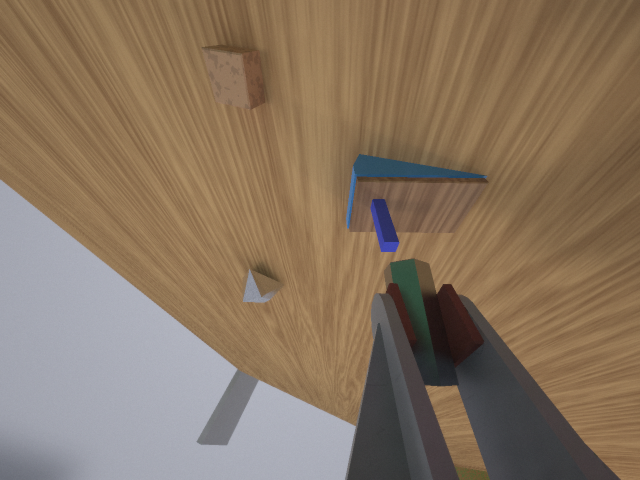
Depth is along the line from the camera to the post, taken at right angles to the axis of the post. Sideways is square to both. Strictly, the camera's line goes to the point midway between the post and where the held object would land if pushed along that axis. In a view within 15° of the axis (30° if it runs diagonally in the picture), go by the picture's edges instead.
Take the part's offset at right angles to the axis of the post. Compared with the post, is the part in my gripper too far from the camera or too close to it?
It's too close to the camera.
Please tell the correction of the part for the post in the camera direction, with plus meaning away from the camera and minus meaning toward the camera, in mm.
+12.5 mm
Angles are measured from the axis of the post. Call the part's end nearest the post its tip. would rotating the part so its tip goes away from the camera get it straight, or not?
yes
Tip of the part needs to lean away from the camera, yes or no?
Yes
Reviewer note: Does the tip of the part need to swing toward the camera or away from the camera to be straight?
The tip needs to swing 13° away from the camera.
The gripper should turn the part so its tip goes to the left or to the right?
So the tip goes to the left.
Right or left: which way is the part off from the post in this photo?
It's off to the right.
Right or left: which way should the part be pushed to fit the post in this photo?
It should be pushed to the left.
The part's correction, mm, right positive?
-3.0 mm
